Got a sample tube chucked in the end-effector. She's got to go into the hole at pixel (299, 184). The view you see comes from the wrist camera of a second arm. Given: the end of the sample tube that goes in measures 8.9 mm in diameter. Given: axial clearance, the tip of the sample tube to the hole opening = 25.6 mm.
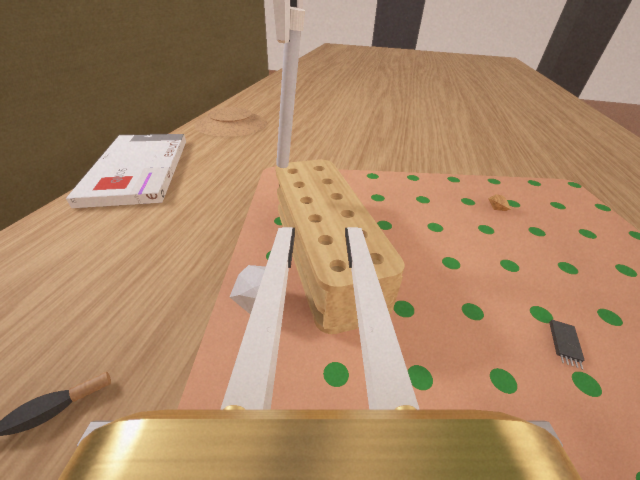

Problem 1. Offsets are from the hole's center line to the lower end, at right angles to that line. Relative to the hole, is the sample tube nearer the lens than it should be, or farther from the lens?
Nearer
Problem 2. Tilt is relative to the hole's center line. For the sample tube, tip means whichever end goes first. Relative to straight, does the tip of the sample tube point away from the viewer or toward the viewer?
away
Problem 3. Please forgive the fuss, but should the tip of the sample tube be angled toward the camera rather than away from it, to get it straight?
Yes
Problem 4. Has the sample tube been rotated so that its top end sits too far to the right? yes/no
yes
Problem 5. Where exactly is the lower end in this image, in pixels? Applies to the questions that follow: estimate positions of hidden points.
[282, 165]
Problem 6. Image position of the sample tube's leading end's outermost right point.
[287, 166]
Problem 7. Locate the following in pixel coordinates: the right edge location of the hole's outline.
[305, 184]
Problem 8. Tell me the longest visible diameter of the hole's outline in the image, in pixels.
12 px
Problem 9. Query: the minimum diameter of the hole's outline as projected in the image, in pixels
6 px
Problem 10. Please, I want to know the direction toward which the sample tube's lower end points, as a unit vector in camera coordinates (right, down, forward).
[-0.15, 0.73, 0.66]
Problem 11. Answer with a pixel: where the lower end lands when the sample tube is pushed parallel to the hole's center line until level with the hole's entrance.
[283, 195]
